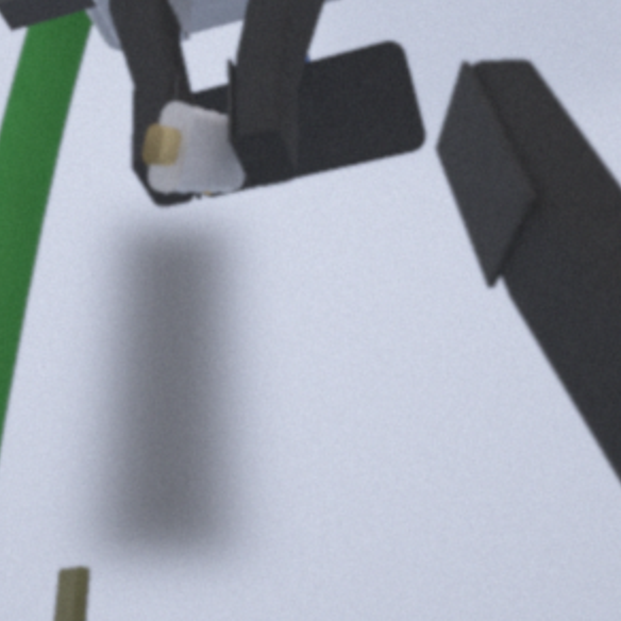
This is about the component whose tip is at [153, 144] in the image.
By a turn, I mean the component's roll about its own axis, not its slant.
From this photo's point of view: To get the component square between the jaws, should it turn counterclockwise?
Yes
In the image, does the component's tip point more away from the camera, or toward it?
Toward
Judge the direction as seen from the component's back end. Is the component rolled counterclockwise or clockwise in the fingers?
Counterclockwise
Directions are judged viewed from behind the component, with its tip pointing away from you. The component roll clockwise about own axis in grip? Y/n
No
